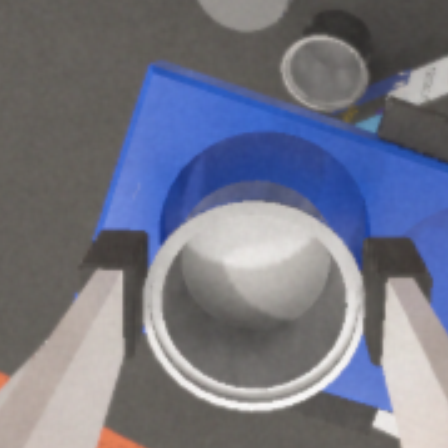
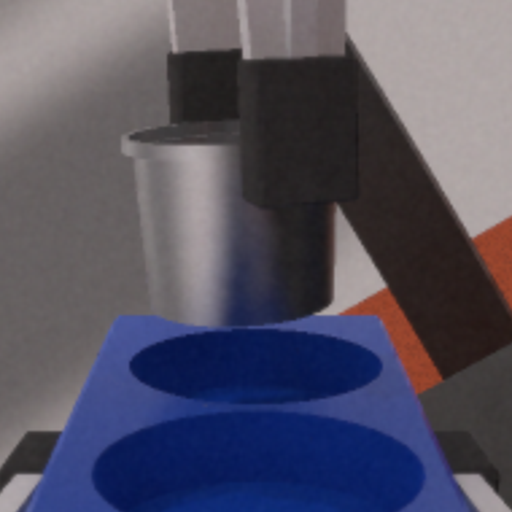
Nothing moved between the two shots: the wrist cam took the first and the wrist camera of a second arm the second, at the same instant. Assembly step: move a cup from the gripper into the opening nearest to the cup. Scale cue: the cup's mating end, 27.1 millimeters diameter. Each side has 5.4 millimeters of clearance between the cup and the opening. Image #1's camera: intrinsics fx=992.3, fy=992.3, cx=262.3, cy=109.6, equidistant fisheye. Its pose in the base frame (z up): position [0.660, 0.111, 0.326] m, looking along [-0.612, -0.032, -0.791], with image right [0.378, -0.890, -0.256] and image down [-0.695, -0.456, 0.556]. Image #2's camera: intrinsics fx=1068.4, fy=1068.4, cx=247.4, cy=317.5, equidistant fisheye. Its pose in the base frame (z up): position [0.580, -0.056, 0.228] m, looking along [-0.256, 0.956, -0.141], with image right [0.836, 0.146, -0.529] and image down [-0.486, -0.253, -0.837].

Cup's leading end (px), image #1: [255, 258]
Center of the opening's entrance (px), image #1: [264, 236]
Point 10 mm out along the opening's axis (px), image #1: [263, 249]
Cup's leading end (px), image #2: [242, 300]
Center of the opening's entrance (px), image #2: [255, 362]
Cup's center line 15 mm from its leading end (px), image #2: [237, 200]
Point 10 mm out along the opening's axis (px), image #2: [256, 297]
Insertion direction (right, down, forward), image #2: [0.00, 0.97, 0.26]
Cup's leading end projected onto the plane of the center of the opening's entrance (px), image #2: [242, 360]
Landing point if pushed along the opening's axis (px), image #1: [256, 245]
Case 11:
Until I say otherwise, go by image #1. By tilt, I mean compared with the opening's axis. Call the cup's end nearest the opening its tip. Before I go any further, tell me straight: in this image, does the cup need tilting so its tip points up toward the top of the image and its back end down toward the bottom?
No
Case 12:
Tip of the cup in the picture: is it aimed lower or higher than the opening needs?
higher
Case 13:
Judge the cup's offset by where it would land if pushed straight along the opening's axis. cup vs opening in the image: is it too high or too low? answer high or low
low
